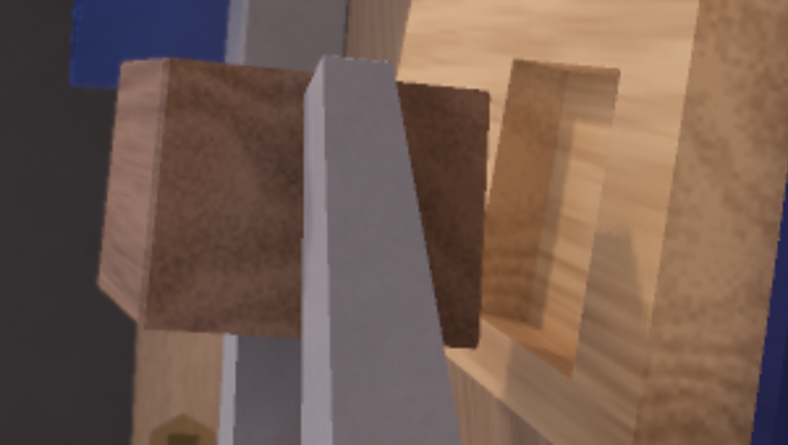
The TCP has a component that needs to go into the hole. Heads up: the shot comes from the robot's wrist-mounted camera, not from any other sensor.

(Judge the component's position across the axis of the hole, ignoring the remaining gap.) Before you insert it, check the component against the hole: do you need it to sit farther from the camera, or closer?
Farther
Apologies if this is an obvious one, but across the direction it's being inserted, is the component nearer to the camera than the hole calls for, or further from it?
nearer
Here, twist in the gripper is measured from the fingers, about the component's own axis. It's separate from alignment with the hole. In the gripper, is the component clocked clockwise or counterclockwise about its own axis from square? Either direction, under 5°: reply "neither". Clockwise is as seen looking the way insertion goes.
Clockwise
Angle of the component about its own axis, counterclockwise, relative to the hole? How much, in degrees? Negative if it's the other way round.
4
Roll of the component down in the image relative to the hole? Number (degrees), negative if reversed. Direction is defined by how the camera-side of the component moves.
-4
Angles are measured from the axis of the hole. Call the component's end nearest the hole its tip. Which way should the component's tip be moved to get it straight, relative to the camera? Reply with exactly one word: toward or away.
toward
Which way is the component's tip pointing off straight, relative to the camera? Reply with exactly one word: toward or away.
away
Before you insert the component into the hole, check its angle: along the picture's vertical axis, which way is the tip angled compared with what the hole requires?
Up
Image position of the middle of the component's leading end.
(437,206)
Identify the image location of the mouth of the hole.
(538,199)
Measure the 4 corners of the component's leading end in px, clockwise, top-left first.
(403,94), (490,96), (479,342), (390,303)
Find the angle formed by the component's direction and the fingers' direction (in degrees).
88°
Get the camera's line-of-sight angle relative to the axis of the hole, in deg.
68°
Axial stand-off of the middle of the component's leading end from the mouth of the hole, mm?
10.8 mm
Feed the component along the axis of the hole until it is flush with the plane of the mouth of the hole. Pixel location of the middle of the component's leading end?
(543,229)
